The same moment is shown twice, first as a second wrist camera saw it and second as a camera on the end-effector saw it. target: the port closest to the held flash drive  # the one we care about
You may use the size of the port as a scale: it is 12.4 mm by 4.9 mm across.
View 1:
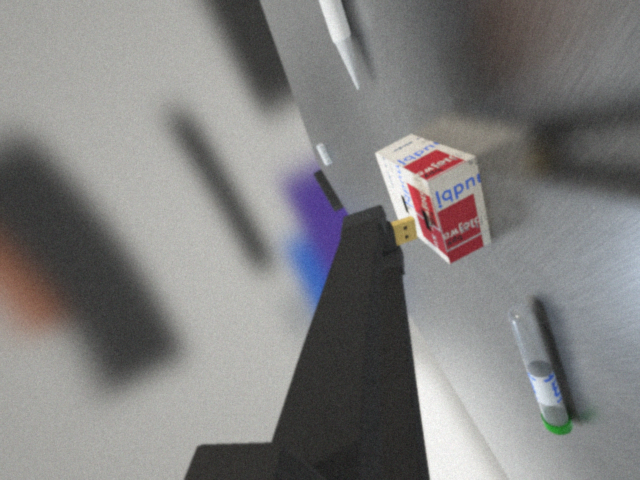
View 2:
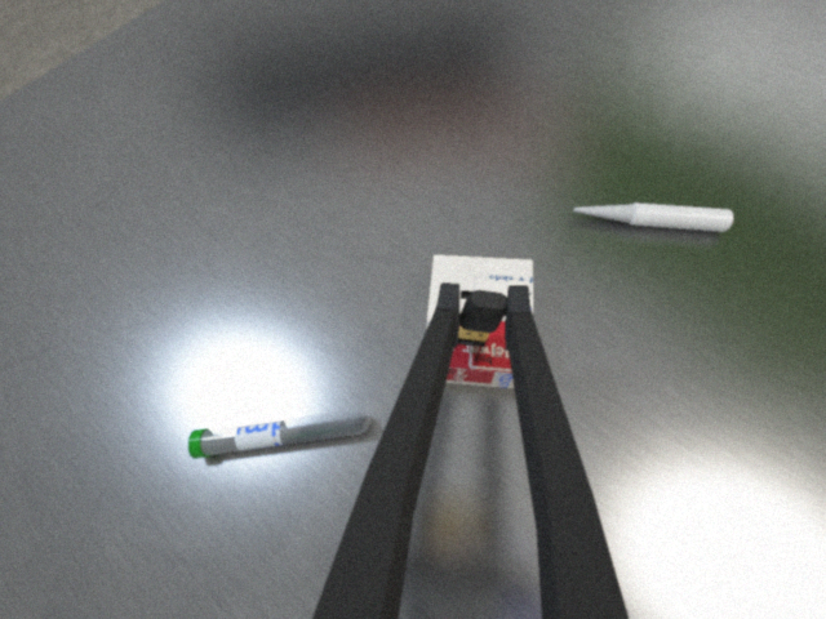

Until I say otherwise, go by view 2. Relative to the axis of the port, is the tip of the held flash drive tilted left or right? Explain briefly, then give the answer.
Tip at [472, 335]
30 mm back along its center line: [488, 302]
If it were straight, that would be at [476, 304]
The difference has a component of 11.2 px right
At about 2.7 px/mm, that's 11.2 / 2.7 = 4.1 mm
Its tail end leans asin(4.1 / 30) = 8° that way, so its tip points left
Final answer: left
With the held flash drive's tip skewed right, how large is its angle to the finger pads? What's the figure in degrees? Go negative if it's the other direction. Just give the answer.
-11
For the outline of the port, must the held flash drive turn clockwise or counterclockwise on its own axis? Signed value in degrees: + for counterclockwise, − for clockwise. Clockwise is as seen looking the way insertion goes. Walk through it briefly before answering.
Across its tip, its midline runs from [458, 333] to [485, 336]
Matched to the port, that would run from [458, 333] to [485, 336]
So it's rolled about 0°
Final answer: 0
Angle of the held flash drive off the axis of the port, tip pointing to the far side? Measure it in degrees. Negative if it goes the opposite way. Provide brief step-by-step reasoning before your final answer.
If it were straight, the held flash drive would be seen about 23° from end-on
It's seen about 27° from end-on
Its tail end leans 27 - 23 = 4° to the far side, so its tip points to the near side
Final answer: -4
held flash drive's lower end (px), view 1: [414, 226]
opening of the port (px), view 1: [426, 220]
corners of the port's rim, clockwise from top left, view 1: [420, 208], [425, 212], [431, 232], [426, 228]
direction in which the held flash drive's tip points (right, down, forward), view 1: [0.94, -0.33, 0.04]
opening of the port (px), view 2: [471, 340]
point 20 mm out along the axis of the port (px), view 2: [474, 322]
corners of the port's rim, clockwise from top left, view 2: [458, 334], [485, 336], [485, 346], [457, 344]
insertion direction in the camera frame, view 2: [0.07, 0.44, 0.89]
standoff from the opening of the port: 6.7 mm
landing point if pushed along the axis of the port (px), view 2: [471, 340]
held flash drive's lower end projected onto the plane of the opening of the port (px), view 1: [426, 220]
